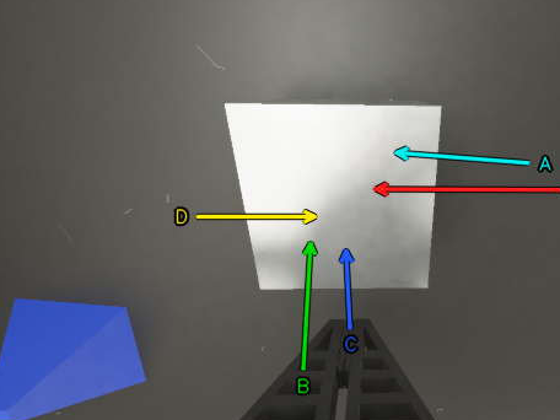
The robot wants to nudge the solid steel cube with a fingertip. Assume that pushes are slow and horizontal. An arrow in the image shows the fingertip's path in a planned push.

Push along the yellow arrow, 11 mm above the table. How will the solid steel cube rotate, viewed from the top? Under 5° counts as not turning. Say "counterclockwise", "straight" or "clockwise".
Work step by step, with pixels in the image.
The push goes from (197, 216) to (314, 216).
In the image, it goes mostly right.
The center of mass is at (347, 184). Projected to the push's height, it's at (350, 175).
The push's line passes below the center of mass.
Pushing right, below the center of mass, turns it counterclockwise.
Answer: counterclockwise
